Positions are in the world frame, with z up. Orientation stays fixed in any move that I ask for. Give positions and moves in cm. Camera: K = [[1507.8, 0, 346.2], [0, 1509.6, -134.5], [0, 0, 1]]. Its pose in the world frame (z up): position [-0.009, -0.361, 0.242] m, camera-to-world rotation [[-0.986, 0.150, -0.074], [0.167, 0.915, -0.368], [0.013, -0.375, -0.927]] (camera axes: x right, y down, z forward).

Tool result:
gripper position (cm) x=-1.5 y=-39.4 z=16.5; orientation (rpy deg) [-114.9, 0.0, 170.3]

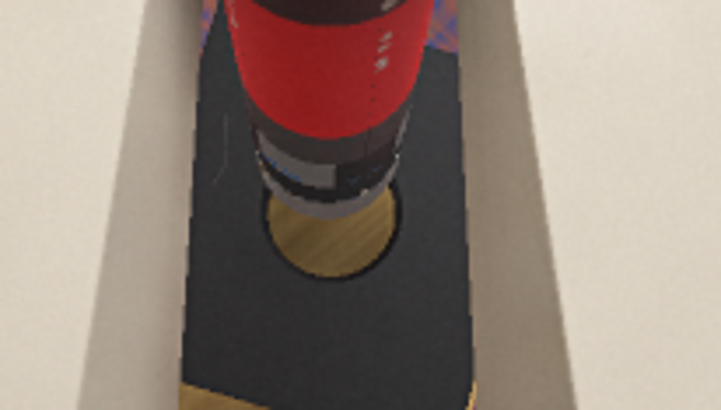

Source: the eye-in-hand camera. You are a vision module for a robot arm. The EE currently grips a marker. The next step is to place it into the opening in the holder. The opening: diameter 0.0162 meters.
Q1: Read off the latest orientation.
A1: [-114.9, 0.0, 170.3]

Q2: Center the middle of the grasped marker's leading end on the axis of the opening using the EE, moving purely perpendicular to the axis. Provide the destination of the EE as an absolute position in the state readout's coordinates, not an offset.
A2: x=-1.6 y=-39.4 z=16.5

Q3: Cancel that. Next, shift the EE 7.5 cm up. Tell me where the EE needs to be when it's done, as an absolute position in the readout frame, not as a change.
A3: x=-1.5 y=-39.4 z=24.0
